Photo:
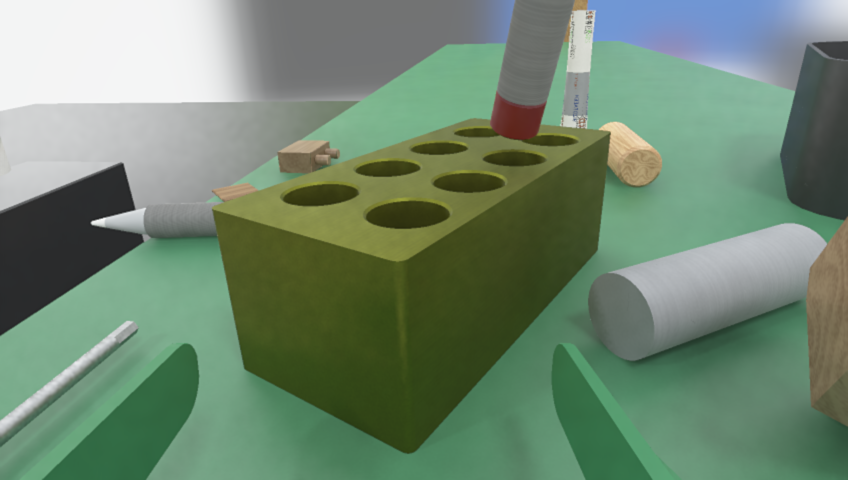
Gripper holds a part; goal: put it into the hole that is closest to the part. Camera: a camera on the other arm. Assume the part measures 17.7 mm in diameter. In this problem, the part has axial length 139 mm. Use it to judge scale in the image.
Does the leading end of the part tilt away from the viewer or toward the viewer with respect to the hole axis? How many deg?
away, 17 deg
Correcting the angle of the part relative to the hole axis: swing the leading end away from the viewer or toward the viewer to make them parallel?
toward
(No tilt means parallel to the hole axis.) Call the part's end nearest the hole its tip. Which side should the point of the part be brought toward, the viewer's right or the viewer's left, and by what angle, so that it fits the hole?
The viewer's right, 10°
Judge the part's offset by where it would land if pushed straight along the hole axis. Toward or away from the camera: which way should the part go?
Toward the camera
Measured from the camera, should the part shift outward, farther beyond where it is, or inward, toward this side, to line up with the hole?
Inward
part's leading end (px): (513, 128)
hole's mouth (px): (514, 157)
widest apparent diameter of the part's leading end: 44 px
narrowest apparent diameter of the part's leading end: 21 px
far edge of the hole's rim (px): (514, 149)
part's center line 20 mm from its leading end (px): (526, 76)
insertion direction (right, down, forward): [0.03, 0.92, 0.40]
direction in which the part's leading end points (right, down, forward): [-0.10, 0.74, 0.67]
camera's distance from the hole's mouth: 19.6 cm
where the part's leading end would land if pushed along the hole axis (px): (512, 155)
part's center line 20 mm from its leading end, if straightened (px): (515, 70)
